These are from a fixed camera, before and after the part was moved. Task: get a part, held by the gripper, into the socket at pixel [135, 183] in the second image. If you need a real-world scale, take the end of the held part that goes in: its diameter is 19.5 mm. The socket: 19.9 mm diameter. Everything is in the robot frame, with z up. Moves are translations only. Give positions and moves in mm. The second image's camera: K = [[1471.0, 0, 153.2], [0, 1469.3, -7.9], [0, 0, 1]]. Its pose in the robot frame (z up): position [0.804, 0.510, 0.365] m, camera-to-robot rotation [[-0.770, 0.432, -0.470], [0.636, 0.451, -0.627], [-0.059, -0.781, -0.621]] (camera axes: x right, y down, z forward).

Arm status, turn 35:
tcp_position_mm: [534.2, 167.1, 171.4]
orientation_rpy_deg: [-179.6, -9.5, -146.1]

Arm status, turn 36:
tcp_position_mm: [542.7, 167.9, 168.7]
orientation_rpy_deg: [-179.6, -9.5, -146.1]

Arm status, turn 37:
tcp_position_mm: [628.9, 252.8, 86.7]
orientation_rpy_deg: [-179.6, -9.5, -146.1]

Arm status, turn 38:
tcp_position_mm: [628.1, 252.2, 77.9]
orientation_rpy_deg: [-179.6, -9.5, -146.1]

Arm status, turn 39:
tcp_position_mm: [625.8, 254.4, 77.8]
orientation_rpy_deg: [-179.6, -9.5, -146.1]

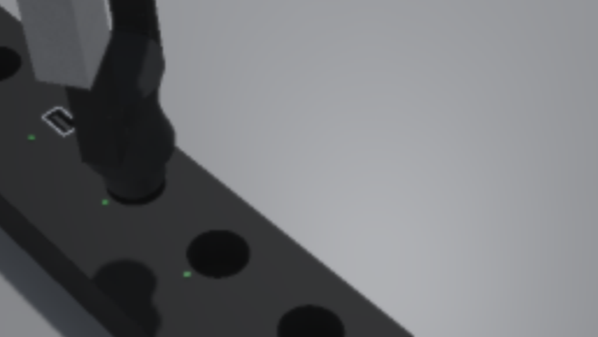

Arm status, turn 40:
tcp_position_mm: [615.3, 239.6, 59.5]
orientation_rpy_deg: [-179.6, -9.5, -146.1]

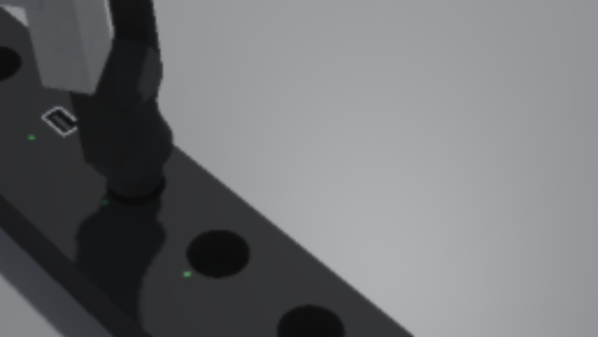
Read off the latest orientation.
[-179.6, -9.5, -146.1]
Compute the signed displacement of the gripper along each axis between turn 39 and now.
[-10.5, -14.8, -18.3]
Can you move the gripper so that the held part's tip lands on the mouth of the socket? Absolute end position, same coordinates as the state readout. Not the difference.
[614.1, 238.0, 52.6]
